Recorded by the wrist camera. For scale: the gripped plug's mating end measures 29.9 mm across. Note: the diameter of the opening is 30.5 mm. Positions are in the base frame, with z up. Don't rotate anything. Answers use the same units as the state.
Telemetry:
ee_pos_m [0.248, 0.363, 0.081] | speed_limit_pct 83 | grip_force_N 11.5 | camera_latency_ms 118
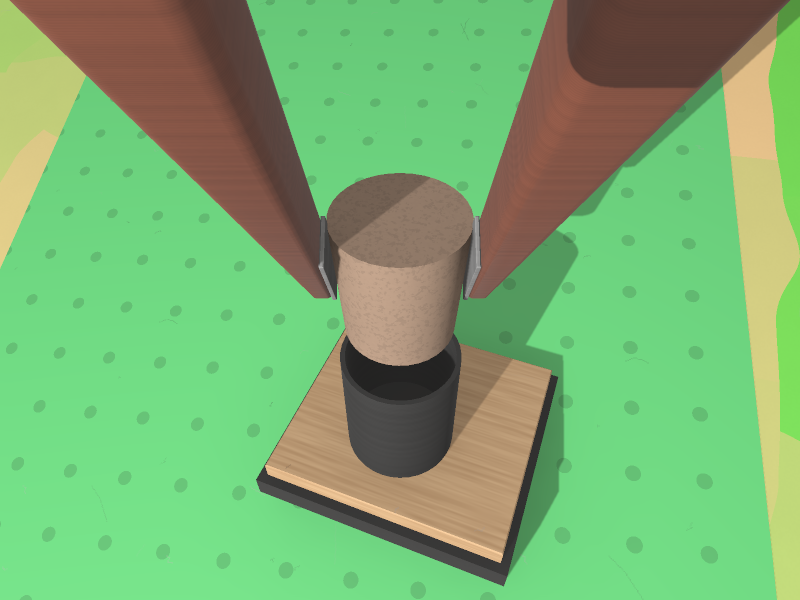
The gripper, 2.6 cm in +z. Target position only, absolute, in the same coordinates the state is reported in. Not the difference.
[0.248, 0.363, 0.107]
